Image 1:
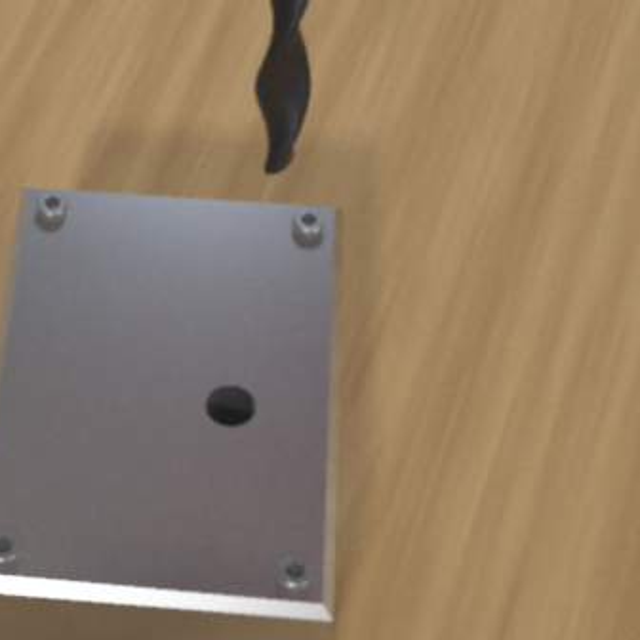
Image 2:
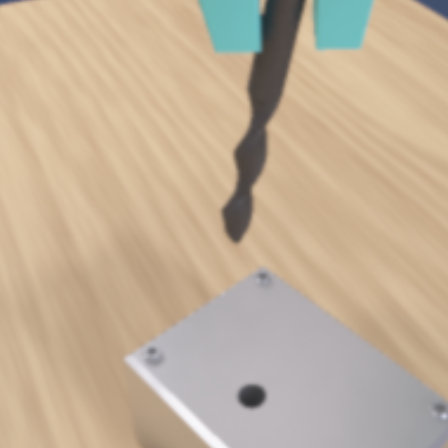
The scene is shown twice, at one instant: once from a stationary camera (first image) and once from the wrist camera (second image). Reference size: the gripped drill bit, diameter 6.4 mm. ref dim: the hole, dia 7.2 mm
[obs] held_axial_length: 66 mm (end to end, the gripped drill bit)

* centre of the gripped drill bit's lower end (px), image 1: (279, 160)
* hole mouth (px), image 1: (230, 406)
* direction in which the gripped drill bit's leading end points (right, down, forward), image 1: [0.07, 0.72, 0.69]
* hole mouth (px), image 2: (251, 396)
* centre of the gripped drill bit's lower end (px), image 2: (232, 232)
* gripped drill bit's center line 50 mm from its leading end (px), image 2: (279, 28)
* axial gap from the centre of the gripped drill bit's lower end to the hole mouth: 53 mm
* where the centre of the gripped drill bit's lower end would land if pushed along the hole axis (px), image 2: (237, 395)
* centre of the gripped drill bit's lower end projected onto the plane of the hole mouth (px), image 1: (247, 421)

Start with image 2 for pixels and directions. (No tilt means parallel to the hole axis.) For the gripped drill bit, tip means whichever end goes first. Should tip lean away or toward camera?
toward

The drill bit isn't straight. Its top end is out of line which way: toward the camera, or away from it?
toward

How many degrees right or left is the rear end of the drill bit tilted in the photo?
10° right.

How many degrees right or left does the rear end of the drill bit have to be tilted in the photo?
10° left.

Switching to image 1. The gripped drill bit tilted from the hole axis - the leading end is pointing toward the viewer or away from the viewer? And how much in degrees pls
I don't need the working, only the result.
toward, 12 deg

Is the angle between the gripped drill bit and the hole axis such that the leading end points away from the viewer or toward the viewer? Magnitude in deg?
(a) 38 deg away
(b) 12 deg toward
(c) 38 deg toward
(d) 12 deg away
b
